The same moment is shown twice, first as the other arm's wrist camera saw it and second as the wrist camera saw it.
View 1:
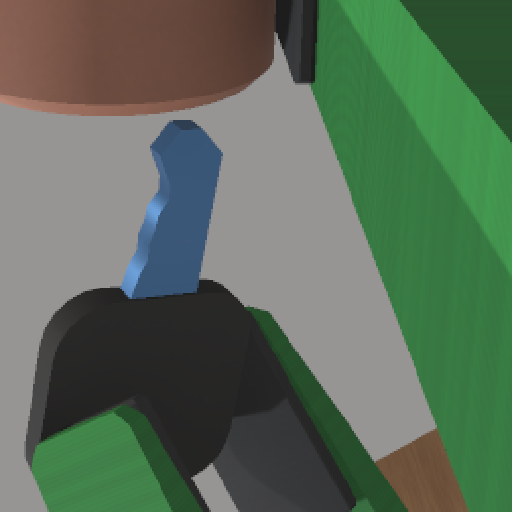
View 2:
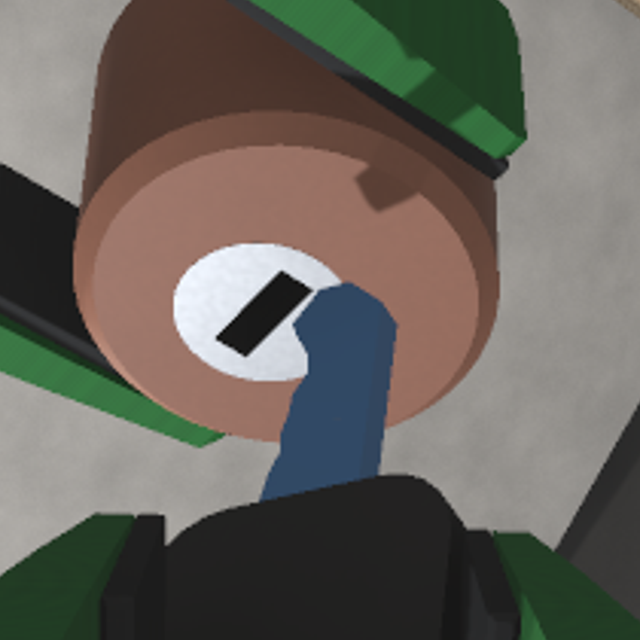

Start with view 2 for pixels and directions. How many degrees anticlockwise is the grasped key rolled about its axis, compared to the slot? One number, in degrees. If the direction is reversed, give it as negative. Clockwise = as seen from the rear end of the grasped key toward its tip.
-25
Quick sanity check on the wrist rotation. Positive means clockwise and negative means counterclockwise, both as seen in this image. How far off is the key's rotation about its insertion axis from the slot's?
25°
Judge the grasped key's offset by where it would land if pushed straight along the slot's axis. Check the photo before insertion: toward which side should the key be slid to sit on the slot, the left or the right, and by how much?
The left, 6 mm
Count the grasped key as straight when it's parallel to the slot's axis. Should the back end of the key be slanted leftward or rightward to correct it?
It should be slanted rightward.
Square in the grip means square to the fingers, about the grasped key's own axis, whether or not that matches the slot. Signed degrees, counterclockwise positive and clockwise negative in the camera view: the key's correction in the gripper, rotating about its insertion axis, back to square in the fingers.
-29°
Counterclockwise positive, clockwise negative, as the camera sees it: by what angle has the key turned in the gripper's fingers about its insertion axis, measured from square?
29°
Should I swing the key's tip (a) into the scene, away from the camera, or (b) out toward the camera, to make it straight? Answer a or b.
a
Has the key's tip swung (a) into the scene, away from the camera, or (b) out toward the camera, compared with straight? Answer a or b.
b
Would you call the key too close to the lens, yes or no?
Yes
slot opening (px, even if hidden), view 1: (92, 70)
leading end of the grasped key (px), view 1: (186, 124)
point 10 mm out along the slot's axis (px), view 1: (93, 156)
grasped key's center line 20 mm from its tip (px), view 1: (157, 286)
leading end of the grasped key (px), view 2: (342, 296)
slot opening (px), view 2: (263, 314)
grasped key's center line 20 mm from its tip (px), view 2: (314, 501)
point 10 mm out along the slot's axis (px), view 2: (258, 398)
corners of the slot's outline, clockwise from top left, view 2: (280, 269), (314, 289), (246, 357), (213, 338)
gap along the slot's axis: 7 mm
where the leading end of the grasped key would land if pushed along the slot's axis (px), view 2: (344, 241)
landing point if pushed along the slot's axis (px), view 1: (187, 68)
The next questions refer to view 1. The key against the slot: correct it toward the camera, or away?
toward the camera
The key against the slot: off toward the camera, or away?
away
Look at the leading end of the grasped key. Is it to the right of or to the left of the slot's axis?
right
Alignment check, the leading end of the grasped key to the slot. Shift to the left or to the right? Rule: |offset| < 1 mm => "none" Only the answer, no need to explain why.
left
